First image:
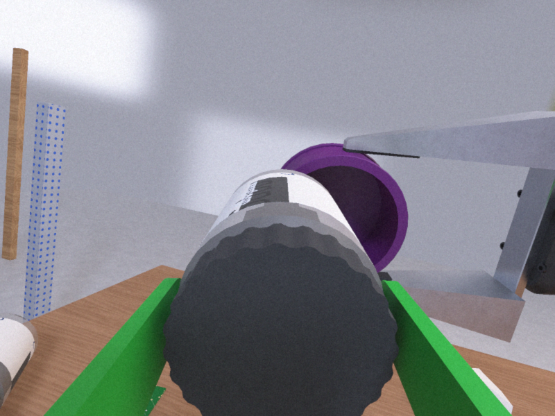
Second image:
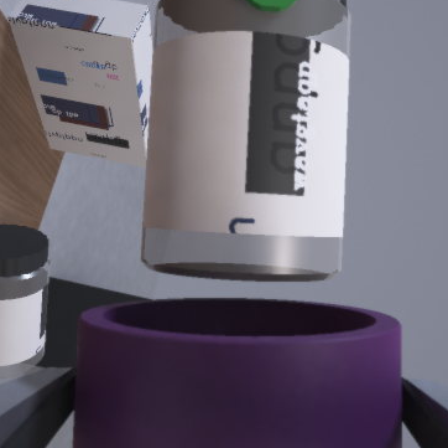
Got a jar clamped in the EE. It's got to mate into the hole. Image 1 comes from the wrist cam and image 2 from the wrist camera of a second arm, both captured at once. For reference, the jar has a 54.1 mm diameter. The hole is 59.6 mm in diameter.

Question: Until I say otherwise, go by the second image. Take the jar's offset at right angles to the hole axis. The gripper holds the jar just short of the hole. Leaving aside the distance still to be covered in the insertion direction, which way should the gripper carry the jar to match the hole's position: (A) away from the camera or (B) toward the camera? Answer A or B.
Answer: B
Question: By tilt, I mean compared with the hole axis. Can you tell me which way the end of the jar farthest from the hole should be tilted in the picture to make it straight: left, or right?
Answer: Left
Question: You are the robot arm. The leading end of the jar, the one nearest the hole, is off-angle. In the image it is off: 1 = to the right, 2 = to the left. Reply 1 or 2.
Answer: 2
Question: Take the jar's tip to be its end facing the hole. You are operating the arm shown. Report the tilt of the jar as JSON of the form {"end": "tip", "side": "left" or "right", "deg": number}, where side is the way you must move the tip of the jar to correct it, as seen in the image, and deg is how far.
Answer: {"end": "tip", "side": "right", "deg": 2}
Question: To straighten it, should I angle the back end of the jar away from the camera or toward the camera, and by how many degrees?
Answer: Away from the camera, 2 degrees
